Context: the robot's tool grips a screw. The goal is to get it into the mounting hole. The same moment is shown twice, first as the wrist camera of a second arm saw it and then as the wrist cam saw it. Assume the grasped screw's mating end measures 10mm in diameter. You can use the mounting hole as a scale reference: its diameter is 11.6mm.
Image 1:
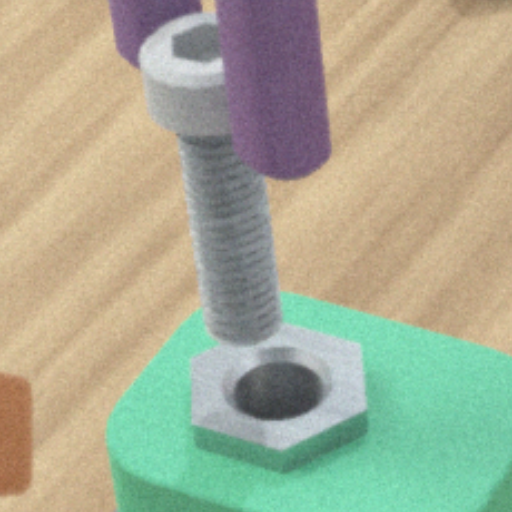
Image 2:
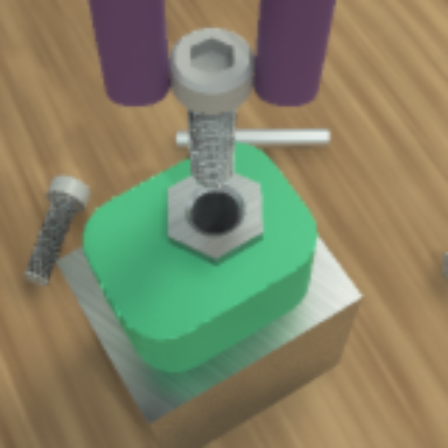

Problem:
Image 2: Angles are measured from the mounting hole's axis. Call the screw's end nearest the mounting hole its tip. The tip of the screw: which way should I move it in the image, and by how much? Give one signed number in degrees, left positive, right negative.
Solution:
-3°
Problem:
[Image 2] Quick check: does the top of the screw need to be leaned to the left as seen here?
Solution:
Yes.
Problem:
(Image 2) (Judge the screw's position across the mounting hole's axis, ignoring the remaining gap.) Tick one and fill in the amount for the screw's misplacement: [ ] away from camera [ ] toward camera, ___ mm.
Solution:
Away from camera, 3.8 mm
